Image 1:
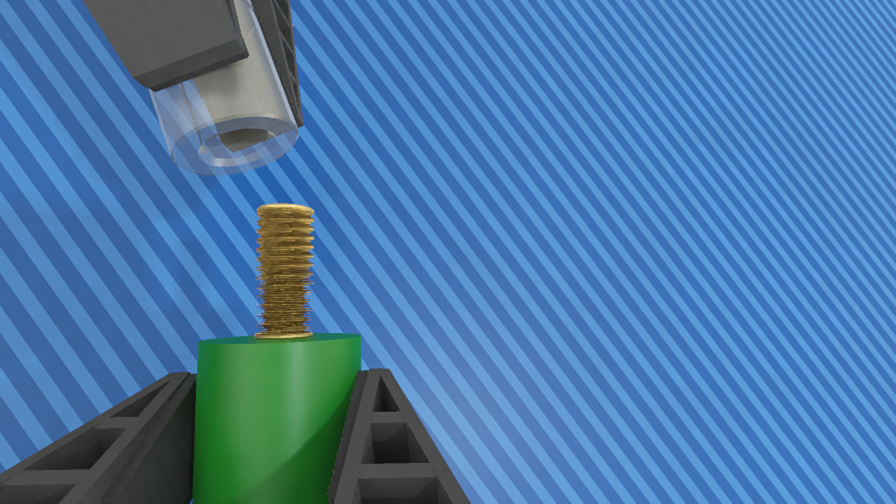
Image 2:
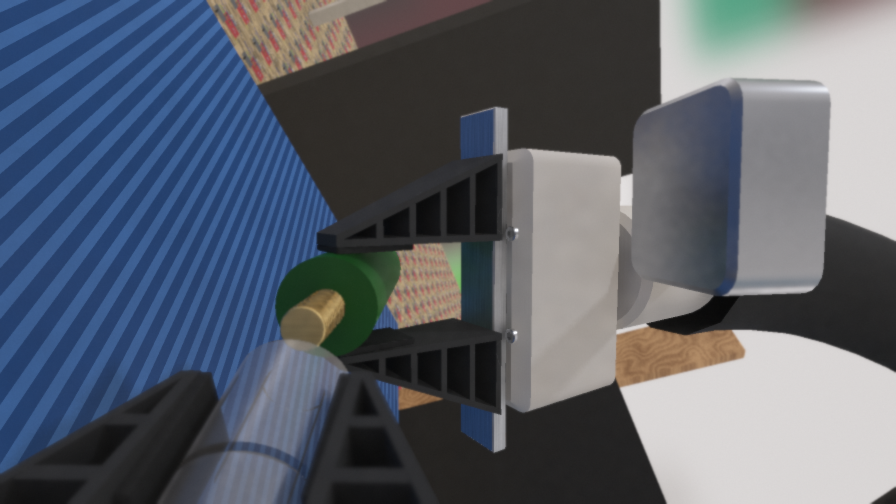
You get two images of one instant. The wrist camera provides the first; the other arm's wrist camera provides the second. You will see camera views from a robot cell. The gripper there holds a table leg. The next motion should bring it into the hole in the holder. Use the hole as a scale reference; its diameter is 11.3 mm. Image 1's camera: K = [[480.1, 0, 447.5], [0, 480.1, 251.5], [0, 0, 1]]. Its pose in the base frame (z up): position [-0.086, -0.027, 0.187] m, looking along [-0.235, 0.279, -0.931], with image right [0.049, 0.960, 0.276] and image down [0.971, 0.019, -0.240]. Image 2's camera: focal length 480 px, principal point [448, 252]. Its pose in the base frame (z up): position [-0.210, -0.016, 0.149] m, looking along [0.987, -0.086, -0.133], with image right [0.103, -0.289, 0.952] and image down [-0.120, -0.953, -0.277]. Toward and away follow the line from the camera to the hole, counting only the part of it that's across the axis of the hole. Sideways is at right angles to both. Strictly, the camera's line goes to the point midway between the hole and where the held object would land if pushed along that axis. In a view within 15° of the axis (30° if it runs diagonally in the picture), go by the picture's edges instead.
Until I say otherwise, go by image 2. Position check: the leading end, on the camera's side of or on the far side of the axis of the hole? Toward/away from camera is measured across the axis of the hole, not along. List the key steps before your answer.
Image 2: leading end at [302, 329], hole at [296, 384]
Image 1: leading end at [286, 208], hole at [239, 148]
Let g be the gap along the axis, d the offset away from image 2's camera, and s the offset to the right in image 2
s ≈ -3.3 mm
In image 2 it looks 10.7 mm out along the axis: 0.69 g - 0.72 d - 0.02 s = 10.7
In image 1 it looks 11.9 mm out along the axis: 0.9 g + 0.3 d - 0.32 s = 11.9
Solving: g = 12.9 mm, d = -2.4 mm
=> Camera's side
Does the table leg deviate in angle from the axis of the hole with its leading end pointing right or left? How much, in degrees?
Left, 8°
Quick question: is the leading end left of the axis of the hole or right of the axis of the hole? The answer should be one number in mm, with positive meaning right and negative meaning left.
-3.3
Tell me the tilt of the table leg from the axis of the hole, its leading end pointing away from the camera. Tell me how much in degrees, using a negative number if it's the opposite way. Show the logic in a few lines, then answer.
Leading end at [302, 329]
50 mm back along its center line: [346, 289]
If it were straight, that would be at [347, 234]
The difference has a component of 46.2 px away from the camera
At about 2.83 px/mm, that's 46.2 / 2.83 = 16.3 mm
Its back end leans asin(16.3 / 50) = 19° that way, so its leading end points towards the camera
=> -19
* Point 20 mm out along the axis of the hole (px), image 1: [275, 252]
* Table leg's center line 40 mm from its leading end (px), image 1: [282, 442]
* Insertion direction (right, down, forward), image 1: [-0.37, -0.92, 0.13]
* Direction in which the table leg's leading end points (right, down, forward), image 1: [-0.02, -0.99, 0.11]
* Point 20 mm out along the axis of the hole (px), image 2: [321, 324]
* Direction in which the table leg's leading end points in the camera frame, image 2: [0.02, 0.09, -1.00]
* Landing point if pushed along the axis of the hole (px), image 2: [283, 369]
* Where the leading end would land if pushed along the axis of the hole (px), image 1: [263, 144]
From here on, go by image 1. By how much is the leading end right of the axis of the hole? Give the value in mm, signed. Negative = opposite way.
4.1
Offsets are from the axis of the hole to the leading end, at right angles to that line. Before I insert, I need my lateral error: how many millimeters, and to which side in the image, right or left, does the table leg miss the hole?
4.1 mm, right
